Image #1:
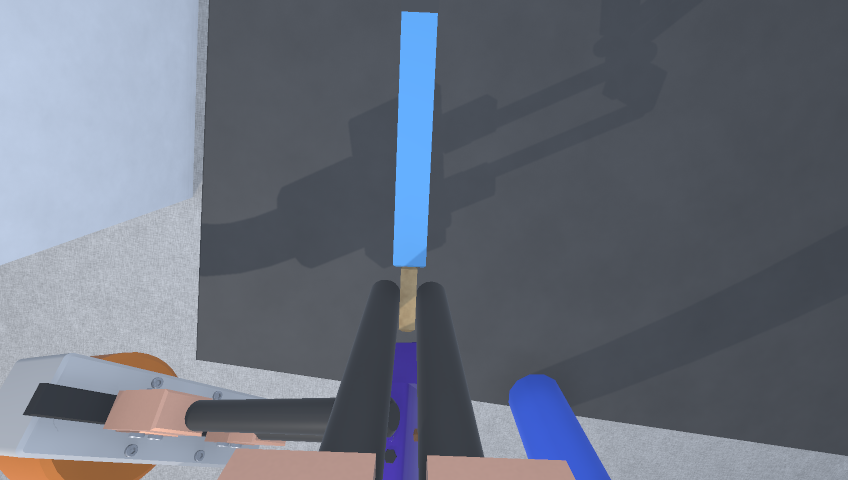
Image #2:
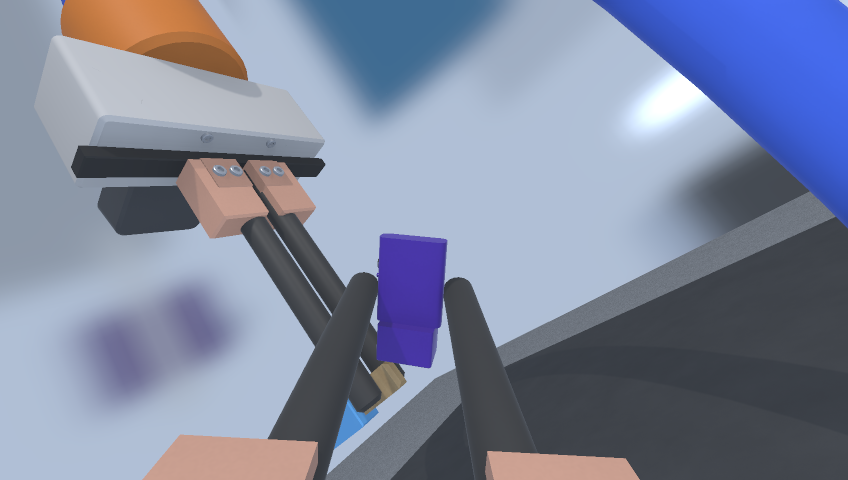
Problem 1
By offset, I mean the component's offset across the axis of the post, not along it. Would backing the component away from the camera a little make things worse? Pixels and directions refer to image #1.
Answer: No
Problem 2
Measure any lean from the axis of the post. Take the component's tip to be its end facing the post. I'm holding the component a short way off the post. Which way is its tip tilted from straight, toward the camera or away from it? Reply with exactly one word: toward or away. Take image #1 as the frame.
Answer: away
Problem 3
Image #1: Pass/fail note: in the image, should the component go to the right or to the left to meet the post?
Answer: To the left
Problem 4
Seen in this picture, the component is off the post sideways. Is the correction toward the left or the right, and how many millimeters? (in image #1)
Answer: Toward the left, 1.4 mm
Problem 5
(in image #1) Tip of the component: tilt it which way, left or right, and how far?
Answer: 2° to the left
